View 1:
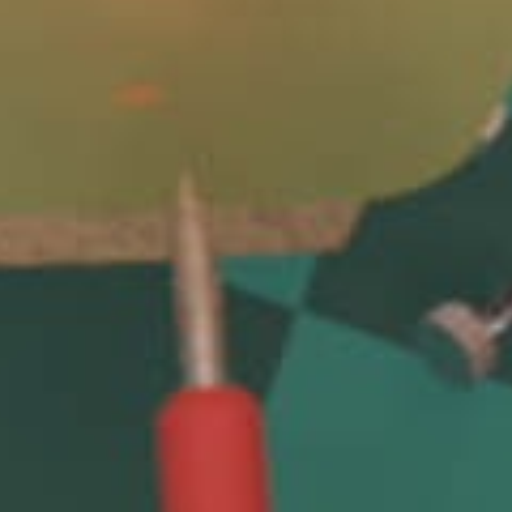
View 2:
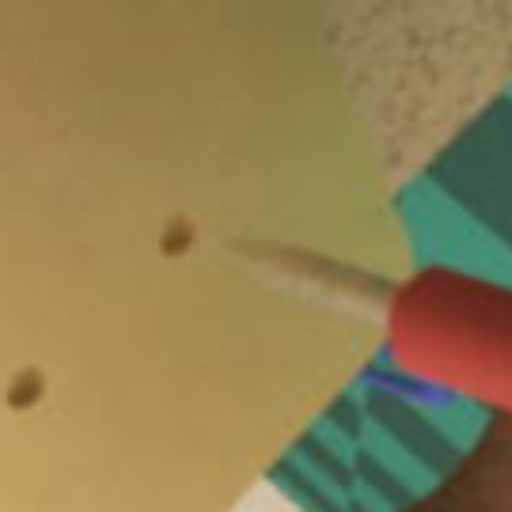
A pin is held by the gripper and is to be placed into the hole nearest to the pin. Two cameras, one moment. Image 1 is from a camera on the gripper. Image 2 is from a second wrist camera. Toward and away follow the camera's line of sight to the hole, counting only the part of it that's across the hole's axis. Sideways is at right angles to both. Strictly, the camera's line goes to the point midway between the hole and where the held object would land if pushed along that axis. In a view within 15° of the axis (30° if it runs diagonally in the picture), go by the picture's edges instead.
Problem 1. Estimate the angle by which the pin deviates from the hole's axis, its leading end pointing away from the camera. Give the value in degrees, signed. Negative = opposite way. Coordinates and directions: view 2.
-3

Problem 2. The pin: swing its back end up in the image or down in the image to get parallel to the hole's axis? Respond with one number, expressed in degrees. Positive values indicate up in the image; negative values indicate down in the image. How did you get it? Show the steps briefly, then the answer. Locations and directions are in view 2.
Leading end at (224, 245)
30 mm back along its center line: (474, 335)
If it were straight, that would be at (435, 391)
The difference has a component of 68.6 px up in the image
At about 11.26 px/mm, that's 68.6 / 11.26 = 6.1 mm
Its back end leans asin(6.1 / 30) = 12° that way, so its leading end points down in the image
Answer: -12

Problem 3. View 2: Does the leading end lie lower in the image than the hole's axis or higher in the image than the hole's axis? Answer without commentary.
Higher

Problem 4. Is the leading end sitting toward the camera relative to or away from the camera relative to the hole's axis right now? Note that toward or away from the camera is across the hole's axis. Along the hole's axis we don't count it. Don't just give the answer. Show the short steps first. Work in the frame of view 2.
View 2: leading end at (224, 245), hole at (178, 235)
View 1: leading end at (185, 173), hole at (138, 94)
Let g be the gap along the axis, d the offset away from view 2's camera, and s the offset downward in view 2
s ≈ -1.9 mm
In view 2 it looks 4.4 mm out along the axis: 0.73 g + 0.69 d + 0.01 s = 4.4
In view 1 it looks 3.8 mm across the axis (right is positive): -0.99 d - 0.12 s = 3.8
Solving: g = 9.5 mm, d = -3.6 mm
Answer: Toward
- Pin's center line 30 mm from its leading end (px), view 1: (212, 466)
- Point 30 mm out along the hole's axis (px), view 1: (168, 358)
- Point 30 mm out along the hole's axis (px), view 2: (368, 371)
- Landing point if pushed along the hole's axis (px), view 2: (170, 205)
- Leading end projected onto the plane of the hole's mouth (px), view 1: (174, 97)
